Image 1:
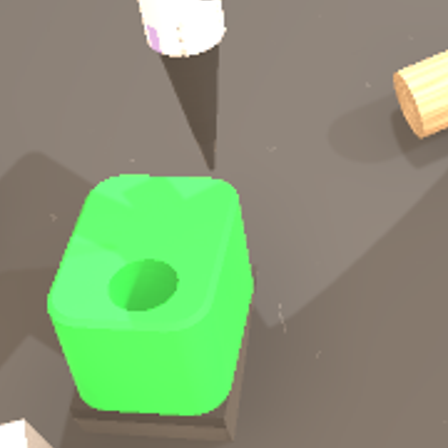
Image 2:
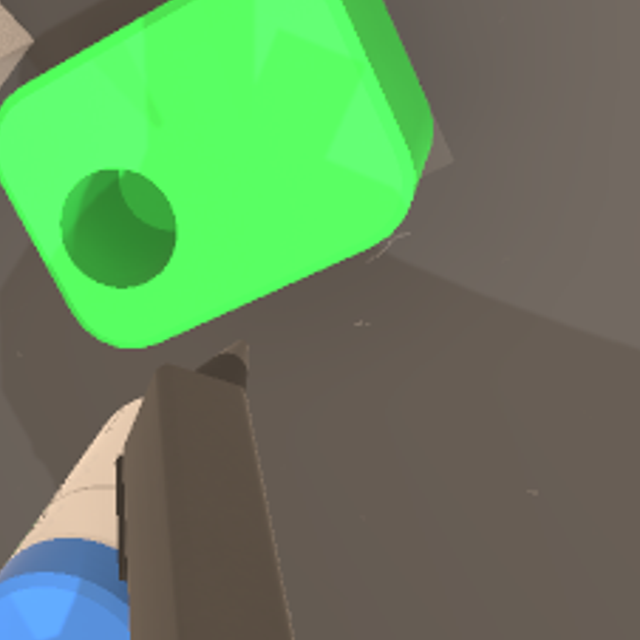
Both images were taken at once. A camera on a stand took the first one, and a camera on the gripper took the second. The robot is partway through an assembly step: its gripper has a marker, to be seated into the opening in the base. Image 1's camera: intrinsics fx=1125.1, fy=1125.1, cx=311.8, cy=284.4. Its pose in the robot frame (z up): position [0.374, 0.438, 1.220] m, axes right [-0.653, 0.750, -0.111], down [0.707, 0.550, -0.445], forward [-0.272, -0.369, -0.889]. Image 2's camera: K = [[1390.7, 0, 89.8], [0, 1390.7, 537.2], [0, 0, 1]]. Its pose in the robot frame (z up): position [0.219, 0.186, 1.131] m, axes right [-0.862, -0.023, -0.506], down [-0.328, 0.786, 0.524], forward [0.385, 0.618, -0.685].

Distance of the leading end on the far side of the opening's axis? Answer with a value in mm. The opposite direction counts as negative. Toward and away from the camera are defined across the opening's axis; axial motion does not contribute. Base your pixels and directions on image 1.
10
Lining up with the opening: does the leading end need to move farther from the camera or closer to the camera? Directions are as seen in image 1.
Closer
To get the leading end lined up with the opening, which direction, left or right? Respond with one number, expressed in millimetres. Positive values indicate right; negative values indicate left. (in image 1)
-25
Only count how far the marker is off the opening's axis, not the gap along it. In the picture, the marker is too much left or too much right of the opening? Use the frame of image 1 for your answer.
Too much right
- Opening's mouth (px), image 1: (143, 284)
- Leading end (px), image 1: (211, 168)
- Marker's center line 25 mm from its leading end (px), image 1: (197, 94)
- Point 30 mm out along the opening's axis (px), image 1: (121, 206)
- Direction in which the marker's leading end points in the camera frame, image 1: [0.08, 0.68, 0.73]
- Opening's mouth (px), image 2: (117, 229)
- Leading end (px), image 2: (242, 345)
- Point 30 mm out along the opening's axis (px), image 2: (62, 283)
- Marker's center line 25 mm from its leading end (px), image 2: (205, 410)
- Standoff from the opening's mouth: 27 mm
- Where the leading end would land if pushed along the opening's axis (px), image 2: (274, 289)
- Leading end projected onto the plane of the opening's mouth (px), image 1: (225, 239)
